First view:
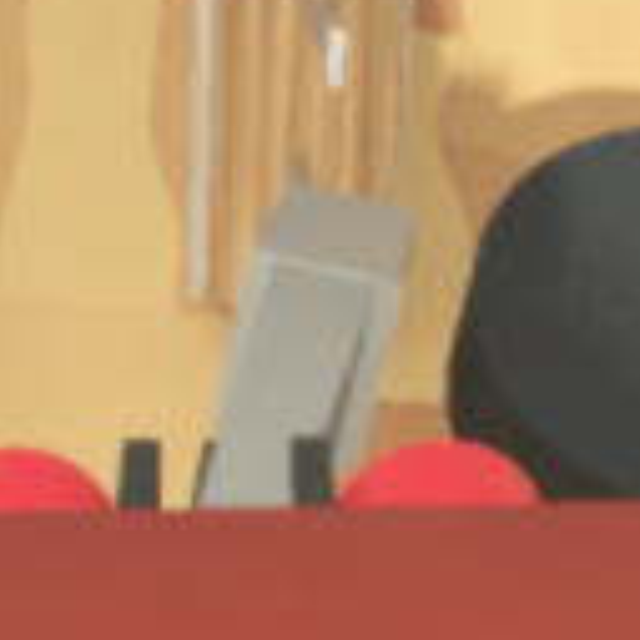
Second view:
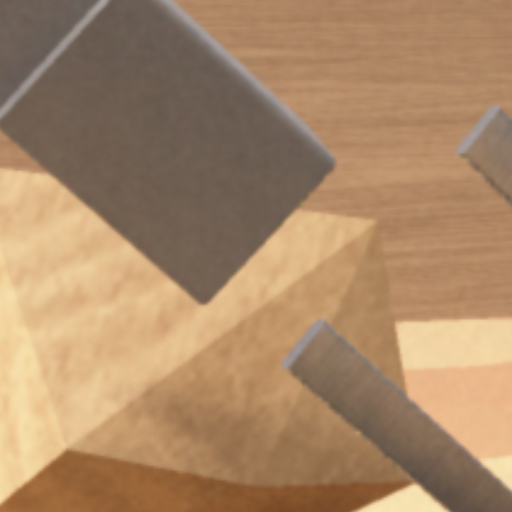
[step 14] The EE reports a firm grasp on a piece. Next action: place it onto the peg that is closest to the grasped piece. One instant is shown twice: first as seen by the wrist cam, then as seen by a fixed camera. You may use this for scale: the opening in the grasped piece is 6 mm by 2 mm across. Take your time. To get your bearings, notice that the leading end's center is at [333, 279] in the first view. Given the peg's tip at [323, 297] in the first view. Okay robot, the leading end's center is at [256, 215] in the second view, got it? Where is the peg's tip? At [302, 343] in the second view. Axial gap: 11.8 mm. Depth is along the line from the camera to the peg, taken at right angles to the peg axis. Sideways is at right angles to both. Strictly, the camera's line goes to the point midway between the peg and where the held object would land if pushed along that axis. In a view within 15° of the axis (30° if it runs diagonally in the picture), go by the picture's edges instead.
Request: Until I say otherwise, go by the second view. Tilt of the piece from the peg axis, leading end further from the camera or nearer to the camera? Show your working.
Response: If it were straight, the piece would be seen about 61° from end-on
It's seen about 70° from end-on
Its back end leans 70 - 61 = 9° further from the camera, so its leading end points nearer to the camera
Answer: Nearer
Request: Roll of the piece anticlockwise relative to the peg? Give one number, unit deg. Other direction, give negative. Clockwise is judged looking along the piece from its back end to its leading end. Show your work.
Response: Across its leading end, its midline runs from [189, 287] to [323, 144]
Matched to the peg, that would run from [193, 291] to [318, 140]
So it's rolled about 10° clockwise
Answer: -10
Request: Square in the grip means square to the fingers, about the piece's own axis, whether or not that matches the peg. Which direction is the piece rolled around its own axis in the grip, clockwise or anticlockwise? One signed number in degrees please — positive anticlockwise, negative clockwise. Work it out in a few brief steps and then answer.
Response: Across its leading end, its midline runs from [189, 287] to [323, 144]
Square in the fingers, that would run from [195, 291] to [317, 140]
So it's rolled about 12° clockwise
Answer: -12
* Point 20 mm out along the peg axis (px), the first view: [336, 363]
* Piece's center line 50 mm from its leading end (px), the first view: [263, 482]
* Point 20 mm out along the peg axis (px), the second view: [152, 209]
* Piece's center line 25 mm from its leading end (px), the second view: [45, 25]
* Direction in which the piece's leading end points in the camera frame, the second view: [0.68, 0.58, 0.46]
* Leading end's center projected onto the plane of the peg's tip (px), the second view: [342, 294]
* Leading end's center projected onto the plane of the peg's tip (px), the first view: [325, 245]
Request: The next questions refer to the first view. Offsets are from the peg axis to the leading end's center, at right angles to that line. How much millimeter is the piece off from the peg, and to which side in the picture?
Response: 1.3 mm to the right
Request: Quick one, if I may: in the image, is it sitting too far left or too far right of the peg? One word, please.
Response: right
